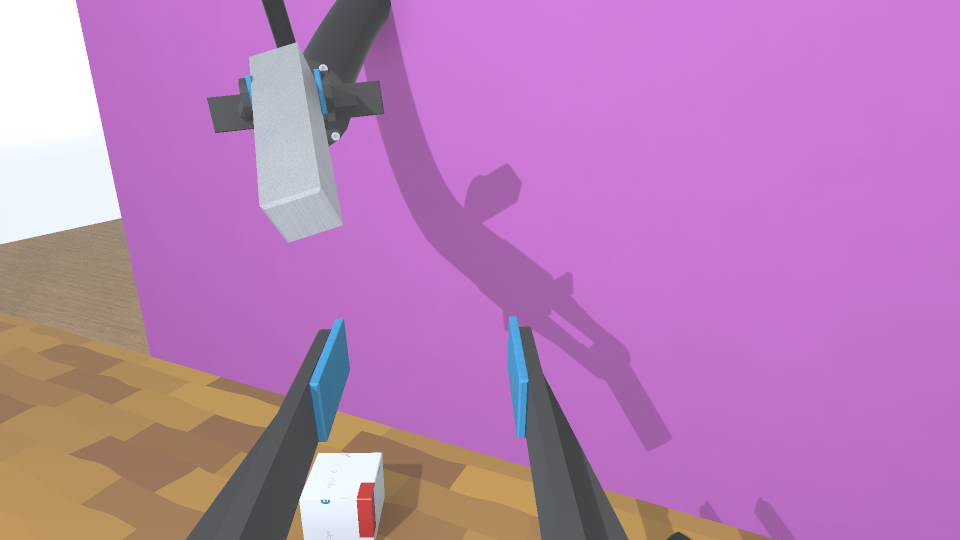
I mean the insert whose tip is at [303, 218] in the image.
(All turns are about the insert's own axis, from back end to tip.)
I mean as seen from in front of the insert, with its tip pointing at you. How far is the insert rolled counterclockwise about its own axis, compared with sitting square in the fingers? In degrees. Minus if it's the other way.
13.3
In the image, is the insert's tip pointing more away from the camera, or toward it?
Toward
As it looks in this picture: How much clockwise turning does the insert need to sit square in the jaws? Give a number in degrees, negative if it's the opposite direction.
13.3
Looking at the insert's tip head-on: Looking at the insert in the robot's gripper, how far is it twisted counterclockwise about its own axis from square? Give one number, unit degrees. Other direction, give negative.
13.3
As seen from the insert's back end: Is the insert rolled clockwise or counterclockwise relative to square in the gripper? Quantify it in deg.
Clockwise, 13.3 degrees
